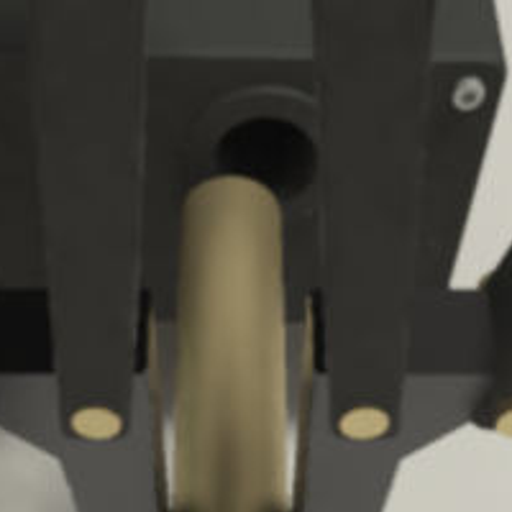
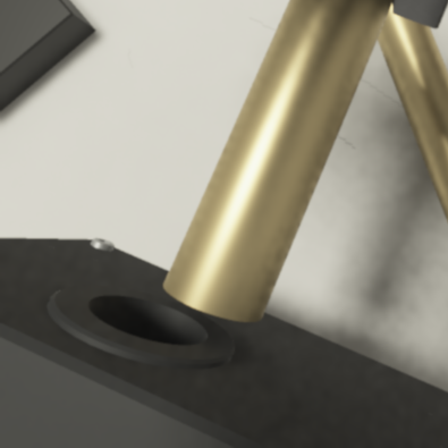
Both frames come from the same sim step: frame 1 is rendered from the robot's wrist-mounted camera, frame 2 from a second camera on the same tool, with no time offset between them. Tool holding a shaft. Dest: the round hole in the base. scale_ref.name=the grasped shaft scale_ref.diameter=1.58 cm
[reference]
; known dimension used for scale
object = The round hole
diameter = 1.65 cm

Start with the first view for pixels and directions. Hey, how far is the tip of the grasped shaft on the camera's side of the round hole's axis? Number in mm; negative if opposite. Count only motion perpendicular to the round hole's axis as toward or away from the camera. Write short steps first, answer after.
The first view: tip at (230, 218), round hole at (264, 163)
The second view: tip at (214, 300), round hole at (150, 318)
Let g be the gap along the axis, d the offset away from the first view's camera, and s the offset to the right in the first view
s ≈ -5.5 mm
In the first view it looks 7.8 mm out along the axis: 0.63 g + 0.77 d + 0.02 s = 7.8
In the second view it looks 5.1 mm out along the axis: 0.96 g + 0.28 d + 0.1 s = 5.1
Solving: g = 3.8 mm, d = 7.2 mm
=> -7.2
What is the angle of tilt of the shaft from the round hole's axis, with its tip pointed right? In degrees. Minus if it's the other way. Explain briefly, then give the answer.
Tip at (230, 218)
50 mm back along its center line: (230, 479)
If it were straight, that would be at (230, 479)
The difference has a component of 0.0 px right
At about 7.33 px/mm, that's 0.0 / 7.33 = 0.0 mm
Its back end leans asin(0.0 / 50) = 0° that way
=> 0
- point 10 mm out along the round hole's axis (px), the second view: (180, 251)
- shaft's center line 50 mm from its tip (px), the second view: (335, 16)
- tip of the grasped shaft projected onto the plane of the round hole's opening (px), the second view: (203, 324)
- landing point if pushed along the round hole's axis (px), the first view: (230, 200)
